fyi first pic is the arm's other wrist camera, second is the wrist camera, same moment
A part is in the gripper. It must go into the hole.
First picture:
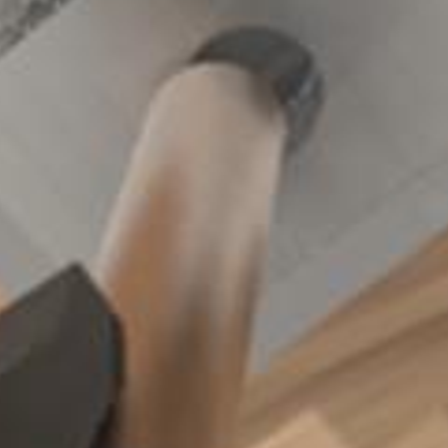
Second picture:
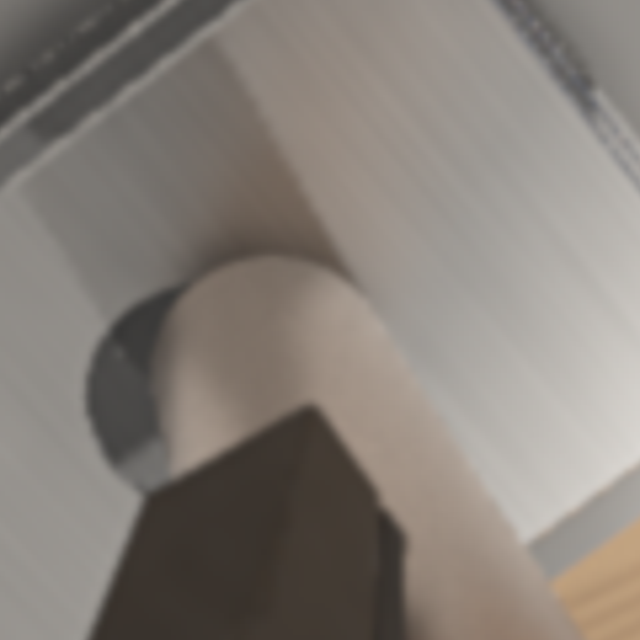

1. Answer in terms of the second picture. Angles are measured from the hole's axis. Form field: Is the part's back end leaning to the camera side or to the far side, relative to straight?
The back end leans 7° to the camera side.

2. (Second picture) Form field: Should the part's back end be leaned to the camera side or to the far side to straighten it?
The back end should be leaned 7° to the far side.

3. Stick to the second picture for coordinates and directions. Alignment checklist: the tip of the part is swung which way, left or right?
left

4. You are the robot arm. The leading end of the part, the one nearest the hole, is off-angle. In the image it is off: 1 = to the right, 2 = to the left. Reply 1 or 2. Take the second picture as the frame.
2

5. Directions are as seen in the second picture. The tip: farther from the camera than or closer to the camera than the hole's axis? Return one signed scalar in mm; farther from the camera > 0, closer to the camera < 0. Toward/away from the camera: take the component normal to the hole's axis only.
-3.5
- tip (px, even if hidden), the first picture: (217, 121)
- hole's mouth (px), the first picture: (252, 96)
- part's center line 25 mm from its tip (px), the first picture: (199, 194)
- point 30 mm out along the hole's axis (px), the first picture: (255, 156)
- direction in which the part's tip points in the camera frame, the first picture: [0.13, -0.41, 0.90]
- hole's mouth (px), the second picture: (208, 400)
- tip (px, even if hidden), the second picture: (268, 367)
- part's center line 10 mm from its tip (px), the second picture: (280, 397)
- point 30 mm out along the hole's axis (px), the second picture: (202, 551)
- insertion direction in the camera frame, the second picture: [-0.07, -0.21, 0.98]
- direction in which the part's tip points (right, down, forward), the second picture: [-0.16, -0.09, 0.98]
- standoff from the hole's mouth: 1.3 mm
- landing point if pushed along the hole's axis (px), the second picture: (268, 361)
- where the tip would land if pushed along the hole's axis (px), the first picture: (218, 119)

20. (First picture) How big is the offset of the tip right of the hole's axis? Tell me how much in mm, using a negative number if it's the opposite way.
-5.0

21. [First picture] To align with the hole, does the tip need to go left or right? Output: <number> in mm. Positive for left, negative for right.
-5.0

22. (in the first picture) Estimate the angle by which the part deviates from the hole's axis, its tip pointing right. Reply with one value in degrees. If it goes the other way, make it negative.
5
